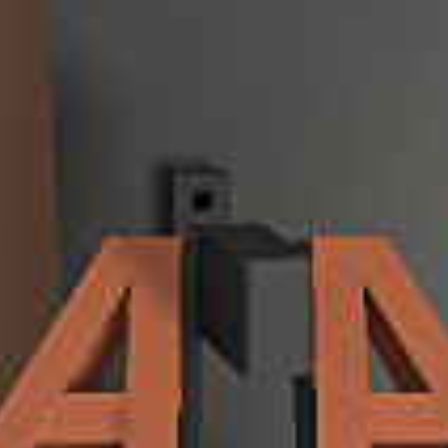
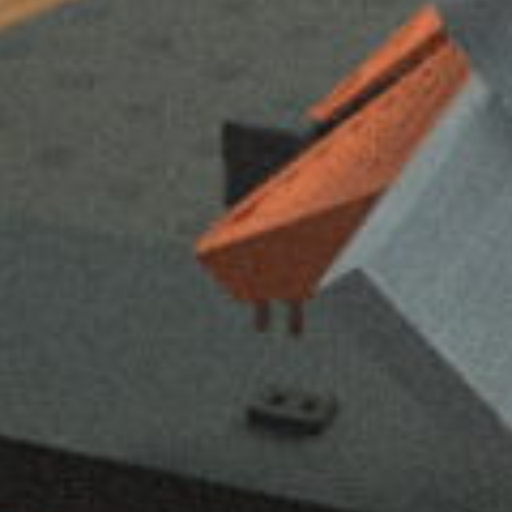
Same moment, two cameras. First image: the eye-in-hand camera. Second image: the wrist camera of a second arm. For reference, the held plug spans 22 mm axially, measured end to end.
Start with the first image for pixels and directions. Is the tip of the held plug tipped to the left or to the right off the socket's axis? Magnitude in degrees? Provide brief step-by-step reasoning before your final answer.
Tip at [195, 252]
20 mm back along its center line: [272, 313]
If it were straight, that would be at [222, 315]
The difference has a component of 50.3 px to the right
At about 15.16 px/mm, that's 50.3 / 15.16 = 3.3 mm
Its tail end leans asin(3.3 / 20) = 9° that way, so its tip points to the left
Answer: 9° left
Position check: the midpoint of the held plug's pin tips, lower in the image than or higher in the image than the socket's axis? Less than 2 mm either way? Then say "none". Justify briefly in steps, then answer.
Tip at [195, 252], socket at [202, 222]
Gap along the axis ≈ 9.1 mm
Pushed straight in, it lands at [185, 229]
Its miss has a component of 7.2 px toward the bottom of the picture
Scale that way ≈ 11.99 px/mm
Offset = 7.2 / 11.99 = 0.6 mm
Answer: none
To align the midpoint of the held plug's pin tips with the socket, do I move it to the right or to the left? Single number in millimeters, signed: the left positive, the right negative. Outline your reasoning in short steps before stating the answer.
Tip at [195, 252], socket at [202, 222]
Gap along the axis ≈ 9.1 mm
Pushed straight in, it lands at [185, 229]
Its miss has a component of 16.7 px to the left
Scale that way ≈ 12.11 px/mm
Offset = 16.7 / 12.11 = 1.4 mm
Answer: -1.4
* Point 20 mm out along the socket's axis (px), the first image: [228, 275]
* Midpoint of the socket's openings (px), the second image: [291, 402]
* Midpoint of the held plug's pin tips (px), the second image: [279, 332]
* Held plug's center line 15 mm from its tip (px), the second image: [273, 185]
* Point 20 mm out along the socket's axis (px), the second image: [267, 226]
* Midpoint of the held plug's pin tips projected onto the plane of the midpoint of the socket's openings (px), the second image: [290, 411]
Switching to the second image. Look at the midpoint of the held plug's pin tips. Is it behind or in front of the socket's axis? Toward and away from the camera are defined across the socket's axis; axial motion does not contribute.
In front
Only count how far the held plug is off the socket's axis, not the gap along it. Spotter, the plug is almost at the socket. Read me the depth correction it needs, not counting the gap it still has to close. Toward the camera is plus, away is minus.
-1.5 mm
